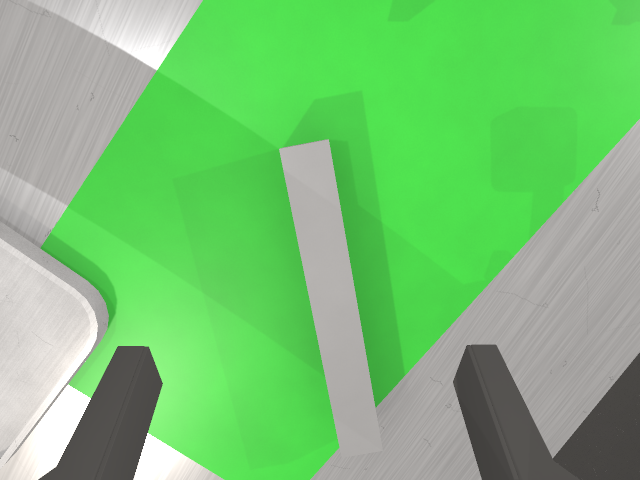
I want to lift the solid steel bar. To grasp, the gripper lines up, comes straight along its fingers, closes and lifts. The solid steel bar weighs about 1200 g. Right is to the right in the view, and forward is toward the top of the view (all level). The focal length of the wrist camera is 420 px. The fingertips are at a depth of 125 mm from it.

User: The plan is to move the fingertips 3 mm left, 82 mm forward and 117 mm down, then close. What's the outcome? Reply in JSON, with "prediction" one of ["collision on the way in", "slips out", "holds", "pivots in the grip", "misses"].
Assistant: {"prediction": "misses"}
